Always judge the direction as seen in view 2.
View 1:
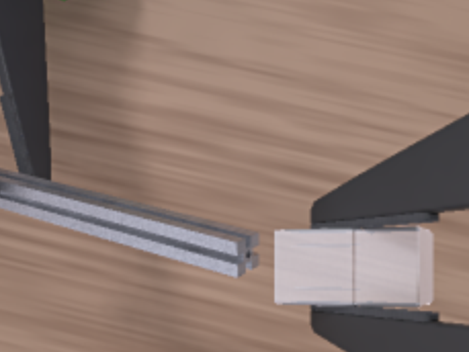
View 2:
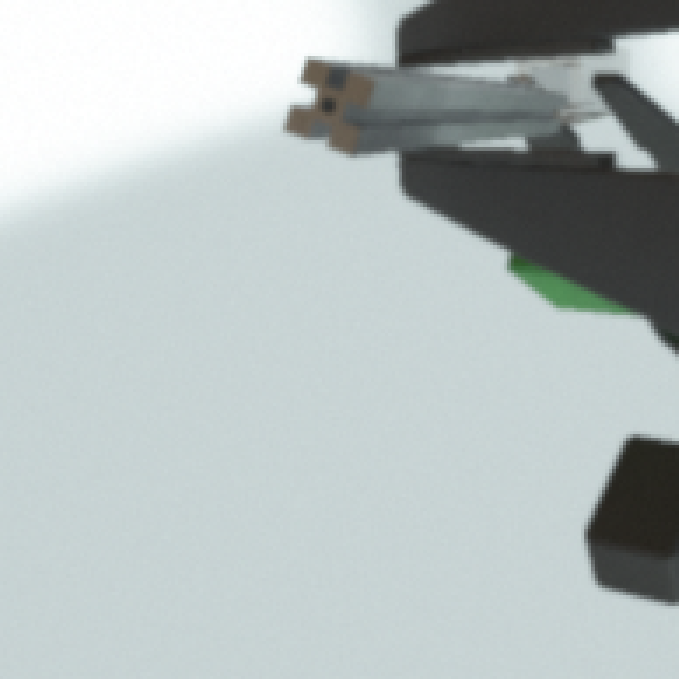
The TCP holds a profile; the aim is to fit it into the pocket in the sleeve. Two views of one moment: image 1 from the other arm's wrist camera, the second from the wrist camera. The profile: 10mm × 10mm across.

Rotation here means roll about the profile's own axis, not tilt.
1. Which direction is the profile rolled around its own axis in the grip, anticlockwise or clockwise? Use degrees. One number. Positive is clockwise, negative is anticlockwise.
19.8
